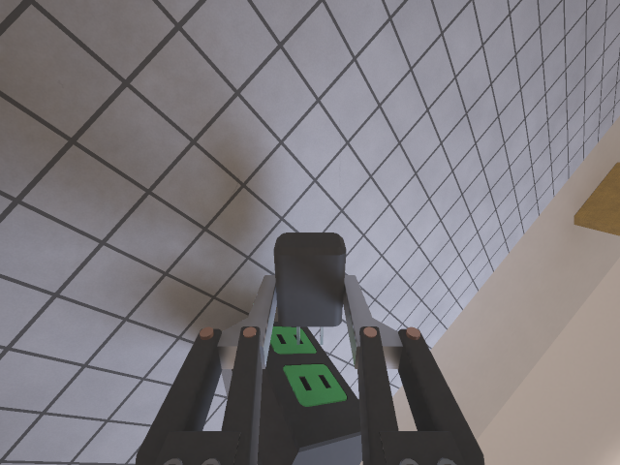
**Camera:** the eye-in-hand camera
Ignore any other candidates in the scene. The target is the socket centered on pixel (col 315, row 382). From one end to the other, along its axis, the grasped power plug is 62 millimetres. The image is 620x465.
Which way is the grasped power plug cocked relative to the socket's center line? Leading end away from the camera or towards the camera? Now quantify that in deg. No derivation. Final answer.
away, 21°

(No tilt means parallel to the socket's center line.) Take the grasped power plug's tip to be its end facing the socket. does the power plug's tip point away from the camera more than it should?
yes

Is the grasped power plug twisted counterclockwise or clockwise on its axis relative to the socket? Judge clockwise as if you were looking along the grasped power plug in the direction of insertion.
clockwise

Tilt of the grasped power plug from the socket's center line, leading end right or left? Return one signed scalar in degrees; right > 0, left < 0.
17

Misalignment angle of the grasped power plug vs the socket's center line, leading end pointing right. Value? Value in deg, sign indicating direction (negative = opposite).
17

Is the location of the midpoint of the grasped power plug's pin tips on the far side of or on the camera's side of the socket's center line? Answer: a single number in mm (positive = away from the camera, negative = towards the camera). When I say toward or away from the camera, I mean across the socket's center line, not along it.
10.5

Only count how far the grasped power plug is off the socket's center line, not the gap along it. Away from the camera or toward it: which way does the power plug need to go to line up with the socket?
toward

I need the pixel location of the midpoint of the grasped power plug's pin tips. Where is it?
[310, 340]

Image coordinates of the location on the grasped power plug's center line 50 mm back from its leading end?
[310, 262]

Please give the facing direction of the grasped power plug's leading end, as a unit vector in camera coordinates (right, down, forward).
[0.00, 0.91, 0.41]

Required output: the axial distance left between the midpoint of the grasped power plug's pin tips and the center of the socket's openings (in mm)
12.4 mm

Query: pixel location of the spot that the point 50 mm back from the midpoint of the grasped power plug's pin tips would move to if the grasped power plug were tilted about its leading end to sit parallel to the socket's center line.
[348, 260]

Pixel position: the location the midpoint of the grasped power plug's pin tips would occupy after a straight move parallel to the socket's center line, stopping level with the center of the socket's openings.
[301, 359]

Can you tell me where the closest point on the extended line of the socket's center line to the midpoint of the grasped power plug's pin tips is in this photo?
[325, 362]
